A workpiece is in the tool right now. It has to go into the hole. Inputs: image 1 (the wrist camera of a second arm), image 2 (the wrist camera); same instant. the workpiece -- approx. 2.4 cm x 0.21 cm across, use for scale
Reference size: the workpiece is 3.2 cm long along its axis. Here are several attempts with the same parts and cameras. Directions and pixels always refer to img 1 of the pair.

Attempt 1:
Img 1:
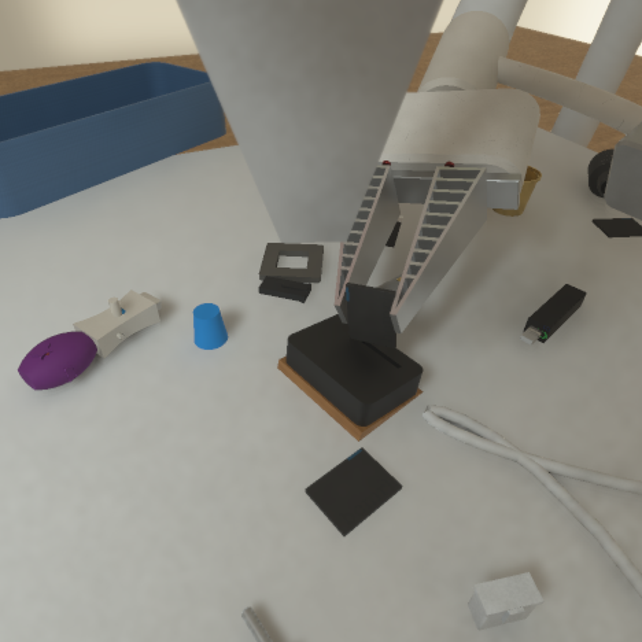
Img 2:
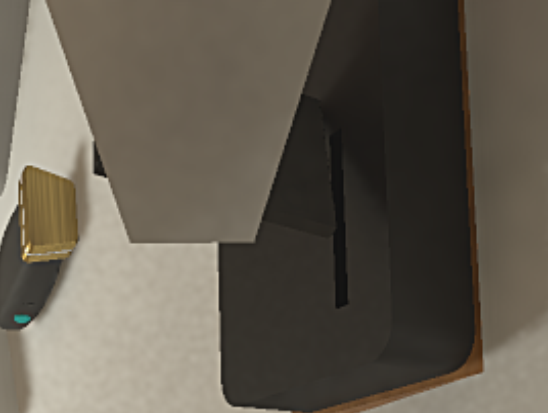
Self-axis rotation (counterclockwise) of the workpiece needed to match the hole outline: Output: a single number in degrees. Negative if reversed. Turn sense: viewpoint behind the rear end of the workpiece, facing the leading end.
-21
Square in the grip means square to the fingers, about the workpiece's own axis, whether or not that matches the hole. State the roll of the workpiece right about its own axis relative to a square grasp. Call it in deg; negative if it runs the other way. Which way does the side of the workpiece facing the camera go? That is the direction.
-1
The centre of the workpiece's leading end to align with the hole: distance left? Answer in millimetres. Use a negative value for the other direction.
-5.1
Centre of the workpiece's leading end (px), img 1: (372, 342)
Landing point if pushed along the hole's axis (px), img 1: (371, 346)
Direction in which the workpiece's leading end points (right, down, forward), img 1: [0.10, 0.81, 0.57]
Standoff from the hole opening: 2.4 mm

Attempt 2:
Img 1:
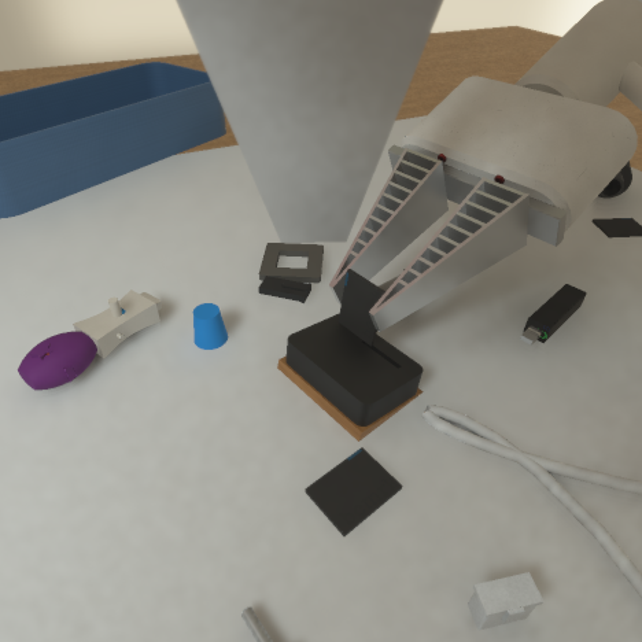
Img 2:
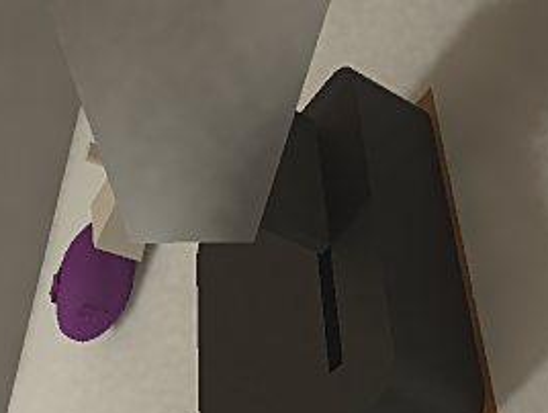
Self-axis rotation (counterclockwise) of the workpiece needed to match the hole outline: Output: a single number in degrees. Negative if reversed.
0
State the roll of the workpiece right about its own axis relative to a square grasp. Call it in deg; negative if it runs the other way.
0
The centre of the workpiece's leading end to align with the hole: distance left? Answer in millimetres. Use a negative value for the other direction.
-14.4
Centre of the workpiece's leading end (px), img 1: (355, 333)
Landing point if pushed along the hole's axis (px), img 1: (355, 333)
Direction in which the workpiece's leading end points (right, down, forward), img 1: [-0.11, 0.80, 0.59]
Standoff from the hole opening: 0.3 mm

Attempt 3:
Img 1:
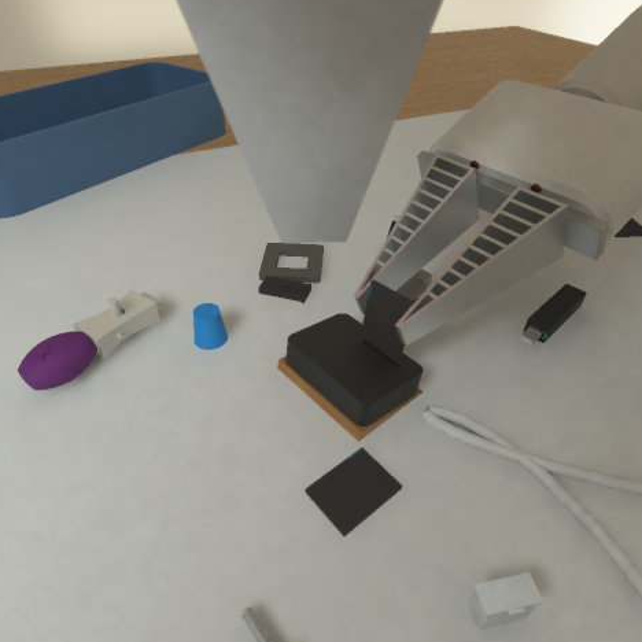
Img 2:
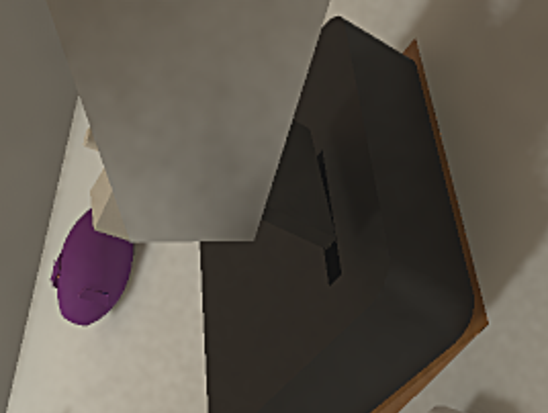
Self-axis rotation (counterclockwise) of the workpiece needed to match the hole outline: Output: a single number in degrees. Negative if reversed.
-4
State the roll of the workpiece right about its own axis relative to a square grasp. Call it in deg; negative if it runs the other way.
7
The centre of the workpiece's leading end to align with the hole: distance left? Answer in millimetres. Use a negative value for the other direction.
-1.1
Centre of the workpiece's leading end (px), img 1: (380, 346)
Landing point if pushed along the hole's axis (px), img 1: (379, 349)
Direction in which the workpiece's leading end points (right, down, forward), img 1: [-0.10, 0.81, 0.58]
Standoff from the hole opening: 2.2 mm

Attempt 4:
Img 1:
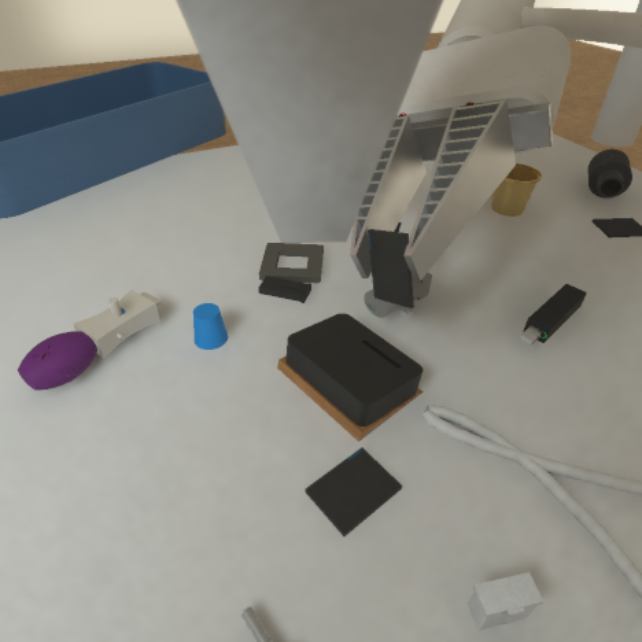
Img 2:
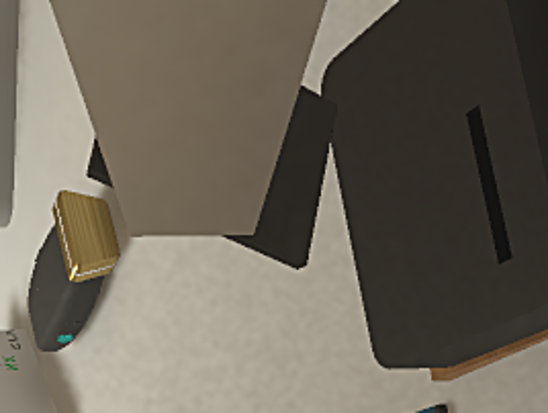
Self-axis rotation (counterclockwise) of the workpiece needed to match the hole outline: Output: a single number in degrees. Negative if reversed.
8
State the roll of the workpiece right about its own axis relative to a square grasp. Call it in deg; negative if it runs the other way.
-24
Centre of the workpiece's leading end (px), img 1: (393, 302)
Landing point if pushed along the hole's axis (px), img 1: (380, 357)
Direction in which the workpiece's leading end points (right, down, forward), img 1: [0.14, 0.93, 0.34]
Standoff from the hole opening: 32.1 mm
